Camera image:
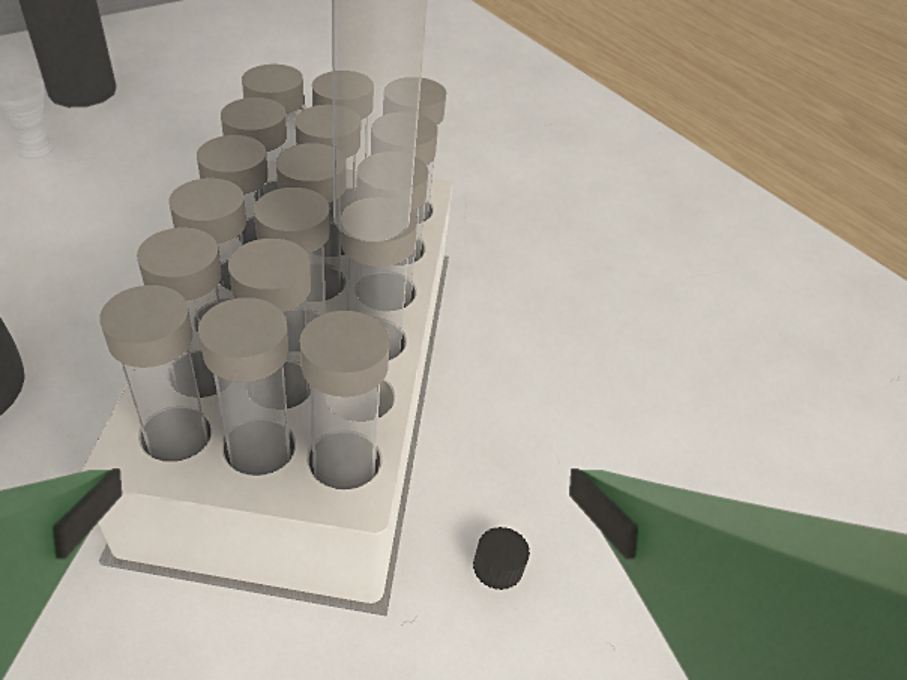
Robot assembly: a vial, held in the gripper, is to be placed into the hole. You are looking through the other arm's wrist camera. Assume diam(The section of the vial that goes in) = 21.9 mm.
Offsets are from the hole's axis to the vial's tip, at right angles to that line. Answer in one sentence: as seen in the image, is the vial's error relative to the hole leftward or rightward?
Its error is rightward.

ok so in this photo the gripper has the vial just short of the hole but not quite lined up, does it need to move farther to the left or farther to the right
farther to the left

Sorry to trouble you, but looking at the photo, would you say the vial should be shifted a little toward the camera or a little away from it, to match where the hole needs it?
away

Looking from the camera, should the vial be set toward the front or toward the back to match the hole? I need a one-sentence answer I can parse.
It should be set toward the back.

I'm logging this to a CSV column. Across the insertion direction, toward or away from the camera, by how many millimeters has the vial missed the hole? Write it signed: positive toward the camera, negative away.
5.3
